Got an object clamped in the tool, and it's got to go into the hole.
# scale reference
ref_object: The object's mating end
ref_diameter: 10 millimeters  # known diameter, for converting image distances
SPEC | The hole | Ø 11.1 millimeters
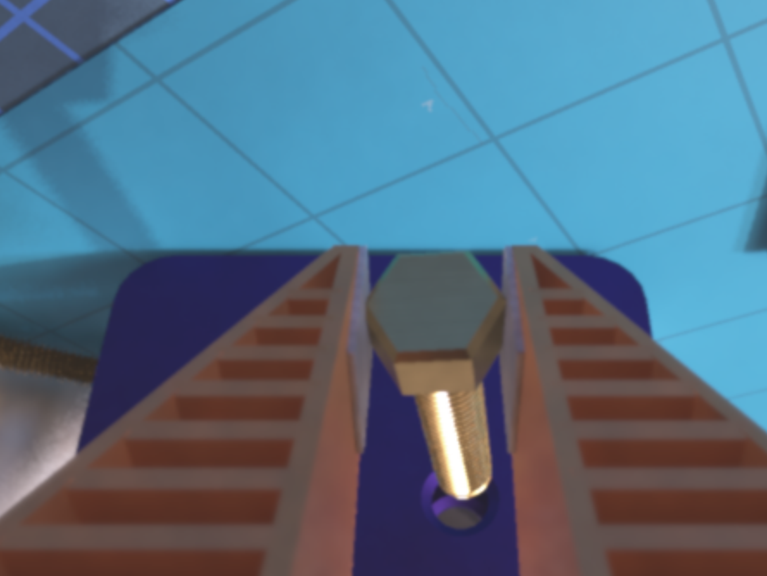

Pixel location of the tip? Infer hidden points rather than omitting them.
[463, 471]

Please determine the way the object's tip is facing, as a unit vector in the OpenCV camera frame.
[0.10, 0.51, 0.85]

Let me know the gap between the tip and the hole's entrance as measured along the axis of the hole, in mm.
15.6 mm

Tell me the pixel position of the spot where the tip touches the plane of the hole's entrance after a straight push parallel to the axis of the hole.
[461, 503]

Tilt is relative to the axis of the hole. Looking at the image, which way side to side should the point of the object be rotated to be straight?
Left

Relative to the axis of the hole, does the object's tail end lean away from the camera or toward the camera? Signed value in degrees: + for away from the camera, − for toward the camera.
-1

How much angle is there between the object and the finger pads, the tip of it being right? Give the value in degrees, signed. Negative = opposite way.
6

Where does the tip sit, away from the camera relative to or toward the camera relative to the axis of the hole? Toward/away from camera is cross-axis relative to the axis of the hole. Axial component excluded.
toward
